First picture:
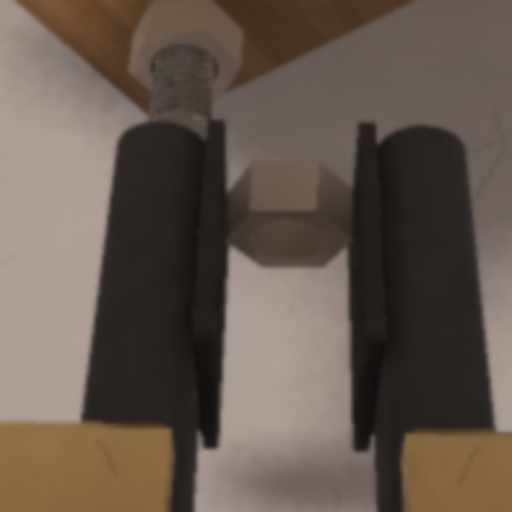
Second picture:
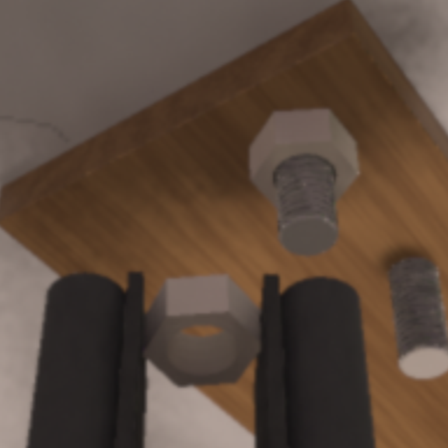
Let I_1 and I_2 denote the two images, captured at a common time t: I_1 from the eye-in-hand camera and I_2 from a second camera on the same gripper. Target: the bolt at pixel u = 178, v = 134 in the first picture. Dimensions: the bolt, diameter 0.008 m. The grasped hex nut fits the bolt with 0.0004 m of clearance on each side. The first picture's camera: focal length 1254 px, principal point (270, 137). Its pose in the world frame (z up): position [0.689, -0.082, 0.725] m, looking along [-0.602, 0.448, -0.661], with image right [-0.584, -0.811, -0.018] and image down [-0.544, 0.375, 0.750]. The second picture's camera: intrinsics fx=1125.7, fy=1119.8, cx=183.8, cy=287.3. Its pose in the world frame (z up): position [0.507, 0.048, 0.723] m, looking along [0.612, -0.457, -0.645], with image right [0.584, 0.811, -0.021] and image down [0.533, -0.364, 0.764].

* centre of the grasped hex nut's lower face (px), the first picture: (290, 189)
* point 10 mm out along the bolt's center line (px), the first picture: (173, 197)
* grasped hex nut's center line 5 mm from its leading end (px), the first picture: (289, 226)
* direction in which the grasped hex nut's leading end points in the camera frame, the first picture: [0.04, -0.82, 0.57]
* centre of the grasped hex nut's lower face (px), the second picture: (201, 312)
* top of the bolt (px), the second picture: (308, 237)
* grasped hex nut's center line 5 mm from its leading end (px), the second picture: (202, 340)
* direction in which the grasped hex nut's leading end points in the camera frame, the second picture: [-0.01, -0.68, 0.73]
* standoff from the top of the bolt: 11 mm
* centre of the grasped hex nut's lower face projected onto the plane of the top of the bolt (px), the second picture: (202, 249)
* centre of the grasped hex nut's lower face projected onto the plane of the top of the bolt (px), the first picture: (291, 121)
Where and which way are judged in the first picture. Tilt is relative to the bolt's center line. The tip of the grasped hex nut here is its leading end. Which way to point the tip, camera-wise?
Away from the camera.
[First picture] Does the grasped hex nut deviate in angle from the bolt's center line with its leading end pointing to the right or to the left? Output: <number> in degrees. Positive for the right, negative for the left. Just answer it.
1.2
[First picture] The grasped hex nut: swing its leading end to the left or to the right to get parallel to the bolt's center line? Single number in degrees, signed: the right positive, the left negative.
-1.2
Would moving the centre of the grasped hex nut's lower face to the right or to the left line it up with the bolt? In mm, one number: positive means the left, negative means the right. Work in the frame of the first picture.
14
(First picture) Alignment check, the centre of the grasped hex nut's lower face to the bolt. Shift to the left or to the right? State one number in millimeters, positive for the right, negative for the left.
-14
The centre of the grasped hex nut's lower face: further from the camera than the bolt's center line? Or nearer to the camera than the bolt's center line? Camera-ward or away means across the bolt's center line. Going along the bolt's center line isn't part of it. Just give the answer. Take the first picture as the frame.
nearer
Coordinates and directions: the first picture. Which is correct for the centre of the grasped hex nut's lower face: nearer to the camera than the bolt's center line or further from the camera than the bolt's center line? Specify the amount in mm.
3 mm nearer
